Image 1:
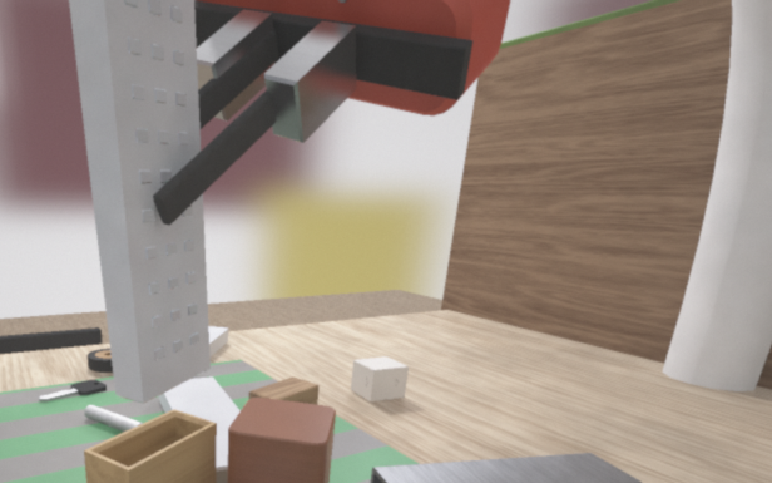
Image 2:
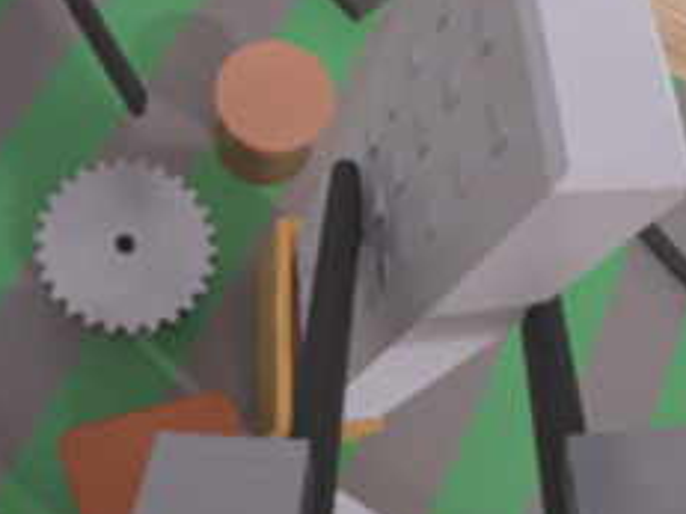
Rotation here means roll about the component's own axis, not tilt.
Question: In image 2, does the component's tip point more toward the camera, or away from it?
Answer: Away
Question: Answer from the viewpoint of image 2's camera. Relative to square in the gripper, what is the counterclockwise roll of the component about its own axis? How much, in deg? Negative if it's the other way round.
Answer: 5
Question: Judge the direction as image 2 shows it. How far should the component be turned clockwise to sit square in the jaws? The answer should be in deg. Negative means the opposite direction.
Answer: 5
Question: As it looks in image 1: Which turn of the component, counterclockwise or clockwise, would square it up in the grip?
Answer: Clockwise
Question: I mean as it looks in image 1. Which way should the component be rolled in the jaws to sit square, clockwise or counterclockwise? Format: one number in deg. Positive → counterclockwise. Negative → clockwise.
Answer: -5
